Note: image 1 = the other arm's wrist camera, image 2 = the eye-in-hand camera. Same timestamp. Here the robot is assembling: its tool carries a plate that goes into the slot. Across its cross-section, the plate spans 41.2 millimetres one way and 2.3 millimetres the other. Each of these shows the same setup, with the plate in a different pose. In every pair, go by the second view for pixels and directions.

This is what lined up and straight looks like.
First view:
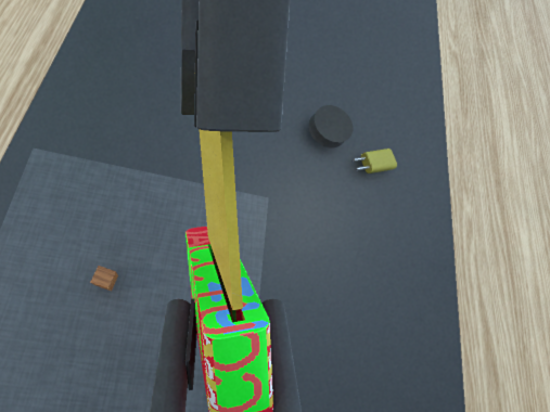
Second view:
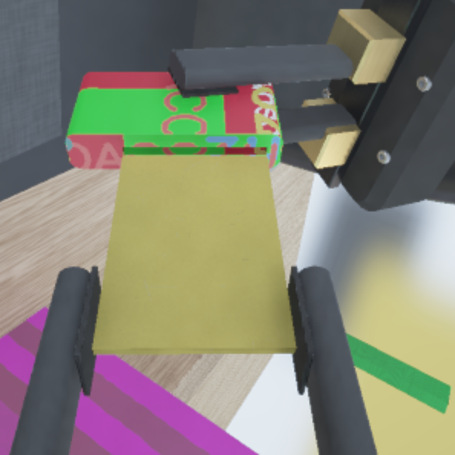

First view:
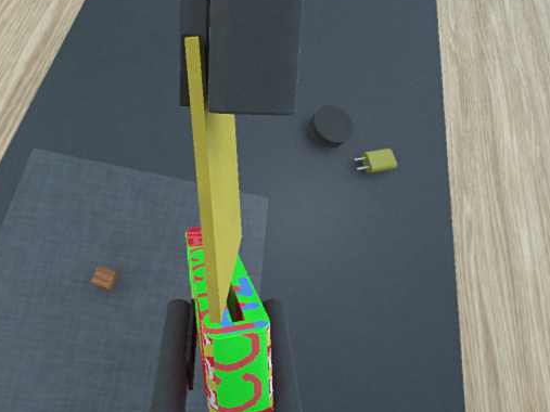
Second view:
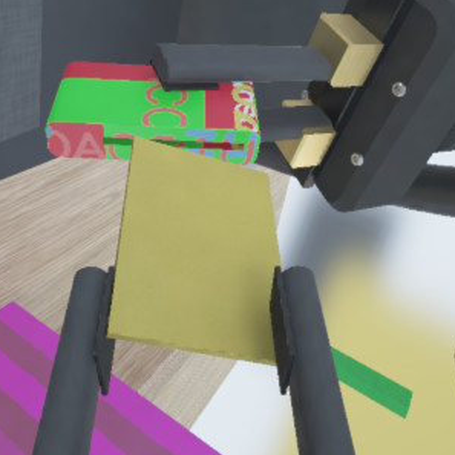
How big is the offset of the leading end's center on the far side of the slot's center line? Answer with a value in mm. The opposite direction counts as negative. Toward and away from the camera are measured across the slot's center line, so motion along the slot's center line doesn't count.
-0.3
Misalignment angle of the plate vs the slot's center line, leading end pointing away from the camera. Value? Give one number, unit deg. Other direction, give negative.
0.0
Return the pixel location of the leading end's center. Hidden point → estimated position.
(202, 157)
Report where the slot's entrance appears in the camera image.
(174, 143)

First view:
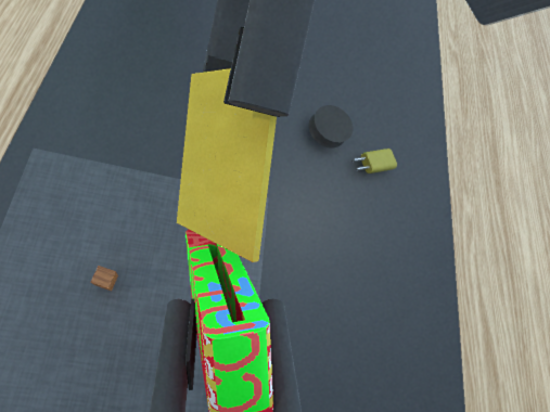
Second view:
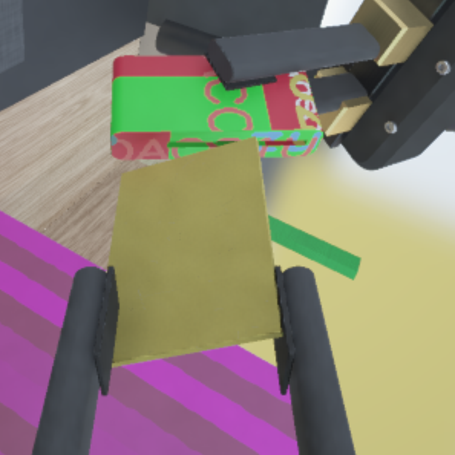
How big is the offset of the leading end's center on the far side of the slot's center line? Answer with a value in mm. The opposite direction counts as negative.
-2.3
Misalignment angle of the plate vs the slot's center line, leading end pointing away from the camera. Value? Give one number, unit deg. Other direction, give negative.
12.3
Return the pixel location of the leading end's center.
(188, 157)
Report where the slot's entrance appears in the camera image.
(238, 143)

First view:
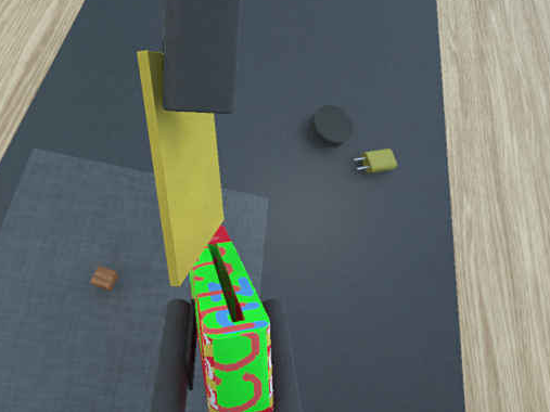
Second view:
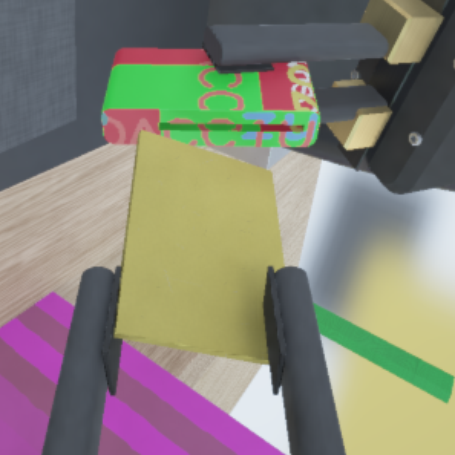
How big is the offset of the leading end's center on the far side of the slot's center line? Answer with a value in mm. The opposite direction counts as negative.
4.1
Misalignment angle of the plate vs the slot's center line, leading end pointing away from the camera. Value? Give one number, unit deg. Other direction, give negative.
-1.5
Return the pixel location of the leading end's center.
(207, 152)
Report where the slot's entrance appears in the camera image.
(231, 127)

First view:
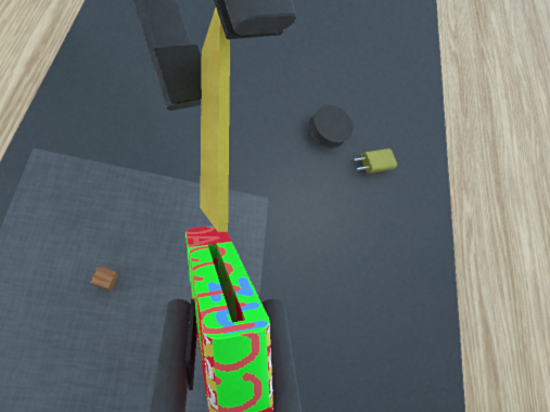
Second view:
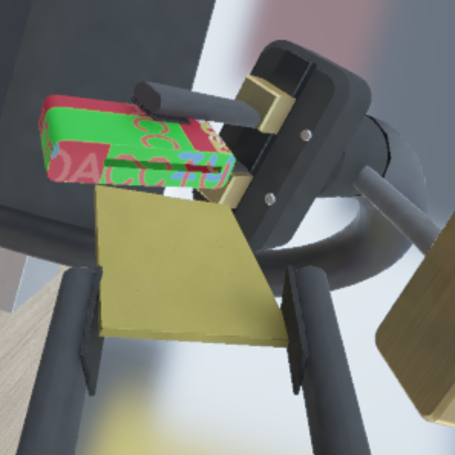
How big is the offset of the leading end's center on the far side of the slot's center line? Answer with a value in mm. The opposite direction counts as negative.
-2.1
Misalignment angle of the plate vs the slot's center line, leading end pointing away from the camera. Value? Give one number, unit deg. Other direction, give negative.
11.6
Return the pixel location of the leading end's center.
(163, 198)
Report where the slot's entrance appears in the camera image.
(166, 166)

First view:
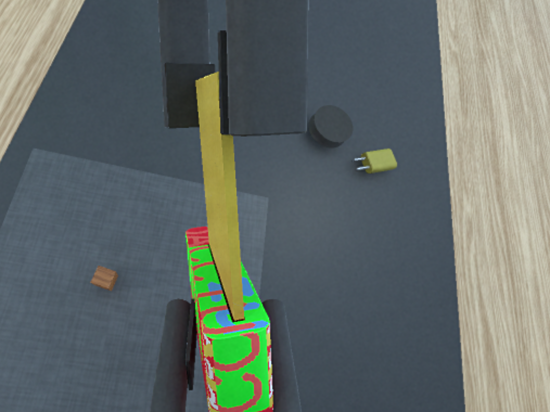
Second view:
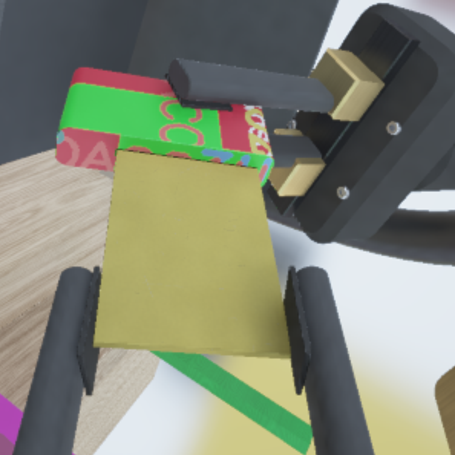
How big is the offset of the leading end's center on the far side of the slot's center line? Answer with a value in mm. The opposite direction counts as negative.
-0.1
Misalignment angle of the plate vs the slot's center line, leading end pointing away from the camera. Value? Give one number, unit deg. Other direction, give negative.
0.0
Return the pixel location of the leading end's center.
(188, 161)
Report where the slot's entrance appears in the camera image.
(187, 161)
